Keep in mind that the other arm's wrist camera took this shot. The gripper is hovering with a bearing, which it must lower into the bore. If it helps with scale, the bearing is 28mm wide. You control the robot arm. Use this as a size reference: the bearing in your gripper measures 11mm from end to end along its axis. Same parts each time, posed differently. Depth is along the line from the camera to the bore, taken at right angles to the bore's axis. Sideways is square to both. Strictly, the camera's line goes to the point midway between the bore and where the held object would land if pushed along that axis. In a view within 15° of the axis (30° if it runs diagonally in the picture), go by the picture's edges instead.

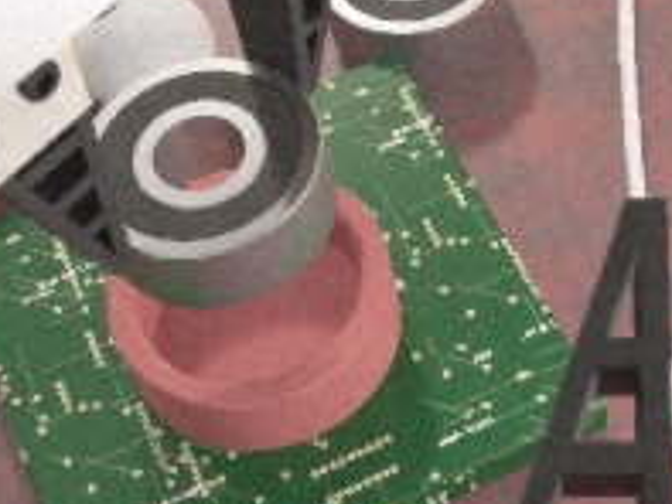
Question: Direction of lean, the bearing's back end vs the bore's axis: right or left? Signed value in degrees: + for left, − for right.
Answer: 0
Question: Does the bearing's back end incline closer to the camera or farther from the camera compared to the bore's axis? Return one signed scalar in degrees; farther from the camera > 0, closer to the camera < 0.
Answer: 0
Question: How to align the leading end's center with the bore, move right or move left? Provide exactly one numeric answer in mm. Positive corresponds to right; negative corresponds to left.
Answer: -0.1
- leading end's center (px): [220, 207]
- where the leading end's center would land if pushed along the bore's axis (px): [248, 280]

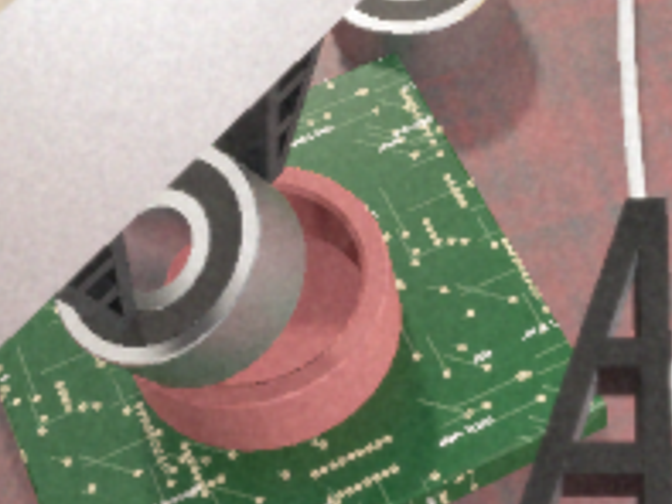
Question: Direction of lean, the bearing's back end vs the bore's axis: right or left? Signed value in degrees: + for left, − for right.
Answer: 21
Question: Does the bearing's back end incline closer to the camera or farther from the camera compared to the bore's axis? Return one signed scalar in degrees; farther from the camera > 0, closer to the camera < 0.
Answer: -3
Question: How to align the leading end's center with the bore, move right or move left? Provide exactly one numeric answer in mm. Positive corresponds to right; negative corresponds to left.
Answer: 4.9
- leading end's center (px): [203, 277]
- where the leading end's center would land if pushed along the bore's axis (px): [215, 305]

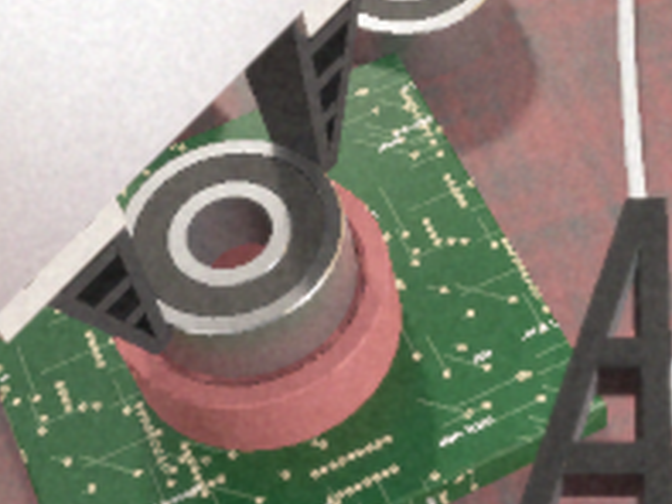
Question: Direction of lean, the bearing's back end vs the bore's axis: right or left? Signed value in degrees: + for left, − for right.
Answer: 0
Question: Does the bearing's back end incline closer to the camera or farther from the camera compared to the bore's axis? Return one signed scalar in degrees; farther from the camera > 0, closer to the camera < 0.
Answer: 0
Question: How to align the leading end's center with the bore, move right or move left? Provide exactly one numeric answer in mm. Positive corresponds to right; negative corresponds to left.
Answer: 0.0
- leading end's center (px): [247, 279]
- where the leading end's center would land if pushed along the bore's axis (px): [247, 279]

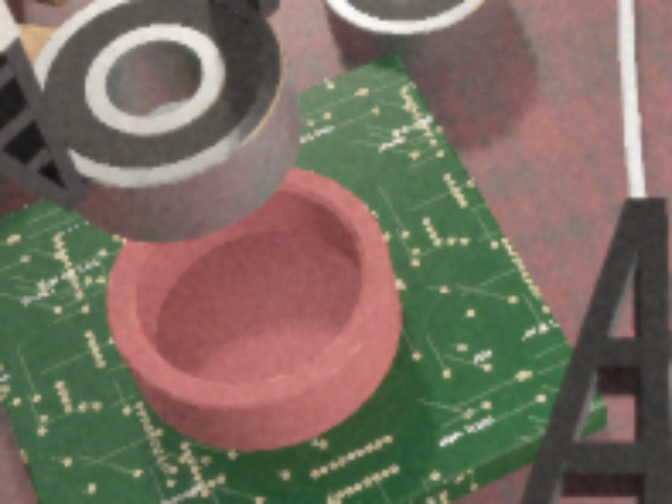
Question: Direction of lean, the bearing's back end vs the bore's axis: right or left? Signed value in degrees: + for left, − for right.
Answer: 0
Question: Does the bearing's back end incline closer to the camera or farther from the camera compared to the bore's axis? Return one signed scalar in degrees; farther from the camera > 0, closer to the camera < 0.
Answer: 0
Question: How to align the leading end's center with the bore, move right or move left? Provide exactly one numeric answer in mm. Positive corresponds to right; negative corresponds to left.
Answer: 1.5
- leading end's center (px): [178, 138]
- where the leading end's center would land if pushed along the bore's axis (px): [231, 270]

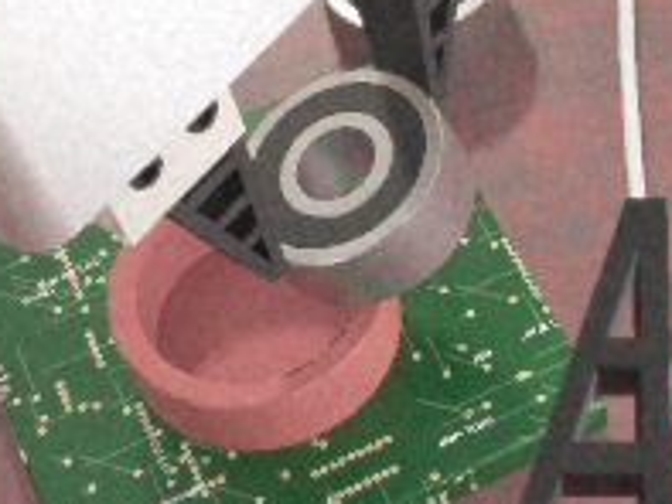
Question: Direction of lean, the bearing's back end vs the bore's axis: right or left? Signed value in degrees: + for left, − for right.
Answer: 16
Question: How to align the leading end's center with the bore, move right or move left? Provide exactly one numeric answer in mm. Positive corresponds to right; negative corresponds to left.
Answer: -17.6
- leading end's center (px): [372, 208]
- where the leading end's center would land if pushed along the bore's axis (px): [376, 225]
